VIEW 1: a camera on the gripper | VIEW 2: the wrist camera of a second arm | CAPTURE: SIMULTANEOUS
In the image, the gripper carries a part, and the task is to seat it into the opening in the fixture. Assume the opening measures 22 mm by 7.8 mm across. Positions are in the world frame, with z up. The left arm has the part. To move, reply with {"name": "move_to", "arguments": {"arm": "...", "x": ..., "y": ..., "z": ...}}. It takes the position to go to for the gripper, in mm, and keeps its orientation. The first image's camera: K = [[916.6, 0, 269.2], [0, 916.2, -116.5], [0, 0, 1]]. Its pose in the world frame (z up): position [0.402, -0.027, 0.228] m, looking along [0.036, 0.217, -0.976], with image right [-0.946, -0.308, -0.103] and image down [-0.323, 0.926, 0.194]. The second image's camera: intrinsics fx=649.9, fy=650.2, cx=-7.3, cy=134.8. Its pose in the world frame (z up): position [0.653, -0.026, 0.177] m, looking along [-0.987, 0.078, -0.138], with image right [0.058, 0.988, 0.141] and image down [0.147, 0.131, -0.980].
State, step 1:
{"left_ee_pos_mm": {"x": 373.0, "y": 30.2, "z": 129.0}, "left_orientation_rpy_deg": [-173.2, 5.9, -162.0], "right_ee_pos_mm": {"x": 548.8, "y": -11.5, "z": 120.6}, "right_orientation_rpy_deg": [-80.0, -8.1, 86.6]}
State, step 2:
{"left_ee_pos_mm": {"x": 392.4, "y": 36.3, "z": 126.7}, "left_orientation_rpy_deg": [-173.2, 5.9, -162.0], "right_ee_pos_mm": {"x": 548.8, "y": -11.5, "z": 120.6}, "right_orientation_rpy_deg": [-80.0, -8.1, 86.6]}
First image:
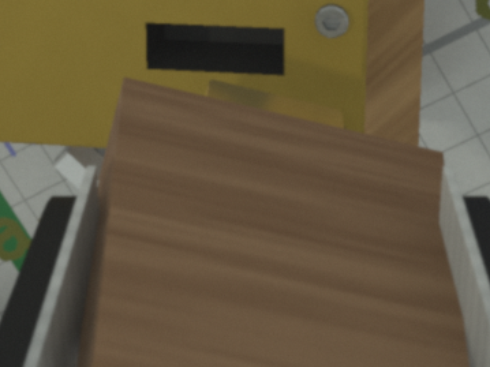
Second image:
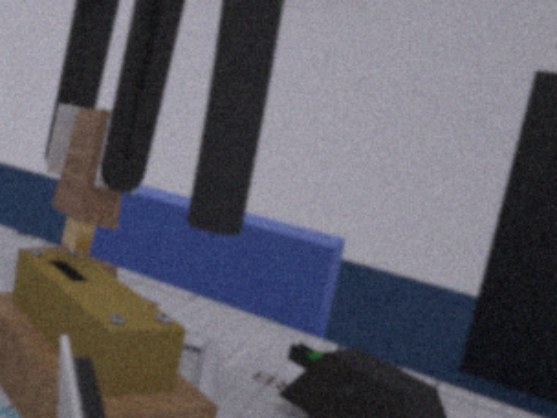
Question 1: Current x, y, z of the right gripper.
{"x": 548.8, "y": -11.5, "z": 120.6}
